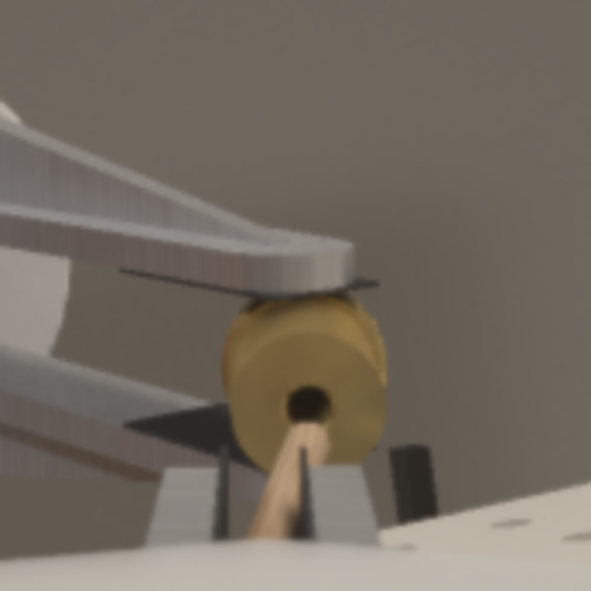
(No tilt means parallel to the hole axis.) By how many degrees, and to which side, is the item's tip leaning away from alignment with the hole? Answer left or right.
7 degrees, right
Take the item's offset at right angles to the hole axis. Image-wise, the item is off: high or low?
Low
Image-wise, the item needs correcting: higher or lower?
Higher
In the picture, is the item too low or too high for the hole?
It's too low in the picture.
